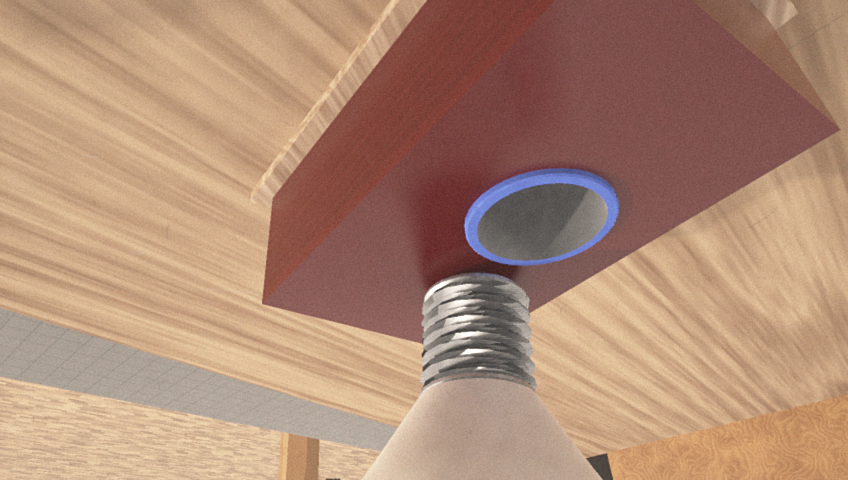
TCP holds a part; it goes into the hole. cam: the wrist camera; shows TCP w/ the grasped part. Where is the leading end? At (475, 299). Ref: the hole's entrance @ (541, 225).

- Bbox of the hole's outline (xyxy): [476, 183, 607, 260]
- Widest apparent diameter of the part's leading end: 97 px
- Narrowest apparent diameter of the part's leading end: 50 px
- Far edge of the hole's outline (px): (543, 259)
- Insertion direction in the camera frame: [-0.07, -0.82, 0.57]
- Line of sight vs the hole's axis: 56°
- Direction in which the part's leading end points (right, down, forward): [0.03, -0.80, 0.60]
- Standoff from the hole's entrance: 1.3 mm
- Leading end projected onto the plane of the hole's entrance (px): (474, 294)
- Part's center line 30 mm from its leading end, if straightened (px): (491, 422)
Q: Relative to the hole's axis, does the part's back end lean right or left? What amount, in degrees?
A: Left, 5°
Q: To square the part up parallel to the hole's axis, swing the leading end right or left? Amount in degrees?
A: Left, 5°
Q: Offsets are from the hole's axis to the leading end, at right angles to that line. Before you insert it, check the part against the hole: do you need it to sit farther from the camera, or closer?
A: Closer
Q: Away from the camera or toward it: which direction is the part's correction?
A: Toward the camera.
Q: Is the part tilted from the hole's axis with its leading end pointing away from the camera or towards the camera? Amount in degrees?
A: Away, 3°
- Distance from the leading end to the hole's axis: 29.9 mm
